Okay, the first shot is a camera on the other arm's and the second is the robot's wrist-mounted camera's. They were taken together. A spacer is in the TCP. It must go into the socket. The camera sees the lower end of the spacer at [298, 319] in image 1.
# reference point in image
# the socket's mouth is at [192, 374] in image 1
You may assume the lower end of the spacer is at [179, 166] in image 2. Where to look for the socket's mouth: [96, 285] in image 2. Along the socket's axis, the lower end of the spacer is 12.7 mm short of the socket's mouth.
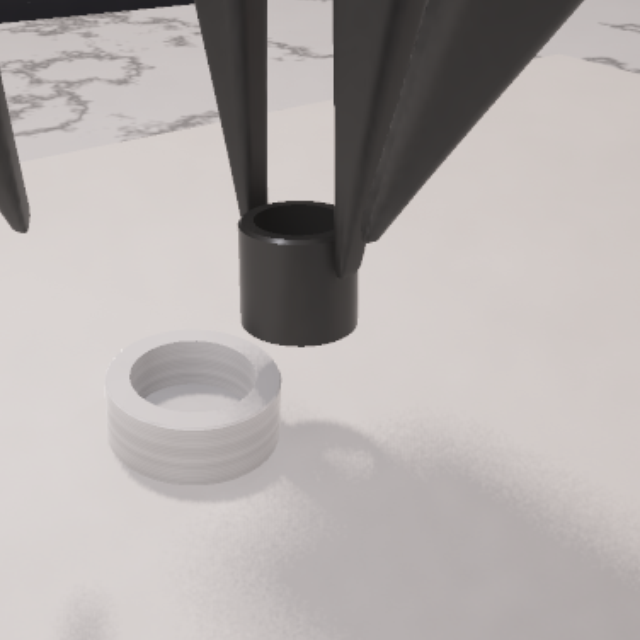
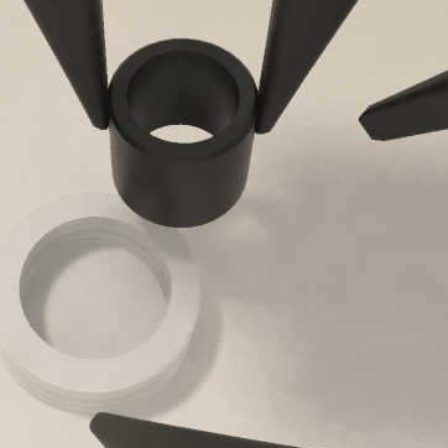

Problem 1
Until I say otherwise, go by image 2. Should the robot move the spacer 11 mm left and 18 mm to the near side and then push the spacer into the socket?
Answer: Not yet. Swing the spacer's tail end 5° right, pivoting on its bottom. Then make that move, and slide it straight in.
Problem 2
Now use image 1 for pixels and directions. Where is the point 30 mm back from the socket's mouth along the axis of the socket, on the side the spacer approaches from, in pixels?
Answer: [192, 241]
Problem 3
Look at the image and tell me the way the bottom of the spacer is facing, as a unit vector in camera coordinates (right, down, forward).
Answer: [0.05, 0.94, 0.33]
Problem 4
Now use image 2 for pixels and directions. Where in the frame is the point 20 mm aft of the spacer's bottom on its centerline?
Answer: [182, 99]
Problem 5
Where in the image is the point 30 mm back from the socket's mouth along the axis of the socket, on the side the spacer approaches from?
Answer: [103, 202]
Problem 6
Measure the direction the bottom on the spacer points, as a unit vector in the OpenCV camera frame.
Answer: [-0.01, 0.57, 0.82]
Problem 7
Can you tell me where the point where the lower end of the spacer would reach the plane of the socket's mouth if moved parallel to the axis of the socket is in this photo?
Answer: [172, 202]
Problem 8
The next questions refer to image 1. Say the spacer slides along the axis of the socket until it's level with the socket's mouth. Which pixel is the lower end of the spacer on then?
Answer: [296, 373]
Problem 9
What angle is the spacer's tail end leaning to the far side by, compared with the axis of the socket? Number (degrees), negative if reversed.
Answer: 4
